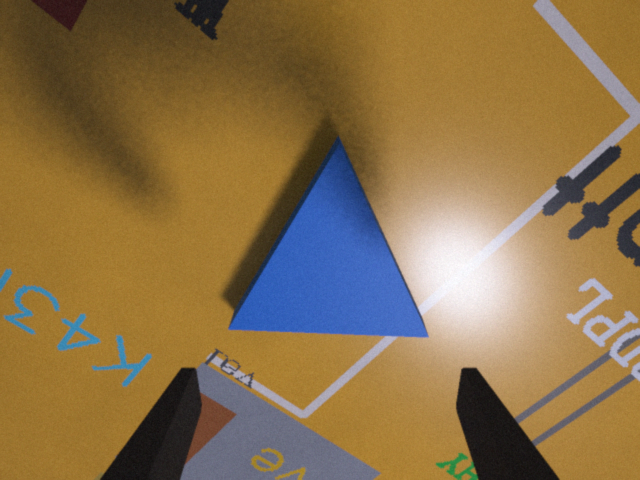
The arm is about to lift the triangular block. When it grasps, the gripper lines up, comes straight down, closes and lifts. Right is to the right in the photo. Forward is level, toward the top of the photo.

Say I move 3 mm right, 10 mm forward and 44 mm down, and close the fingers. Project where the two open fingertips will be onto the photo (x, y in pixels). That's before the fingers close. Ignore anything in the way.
[237, 270] and [435, 269]

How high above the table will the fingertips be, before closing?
13 mm

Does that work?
No
